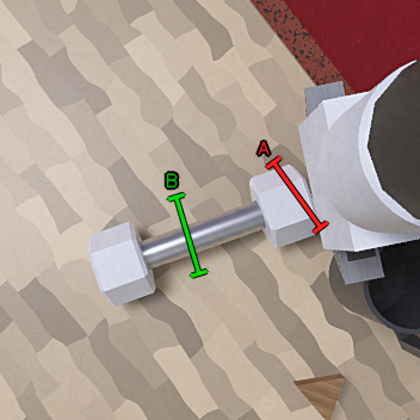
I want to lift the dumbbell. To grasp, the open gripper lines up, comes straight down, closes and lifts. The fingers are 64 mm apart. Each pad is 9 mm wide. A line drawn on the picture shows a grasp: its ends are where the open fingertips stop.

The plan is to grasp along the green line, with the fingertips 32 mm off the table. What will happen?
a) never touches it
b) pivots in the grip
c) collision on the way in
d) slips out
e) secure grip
d
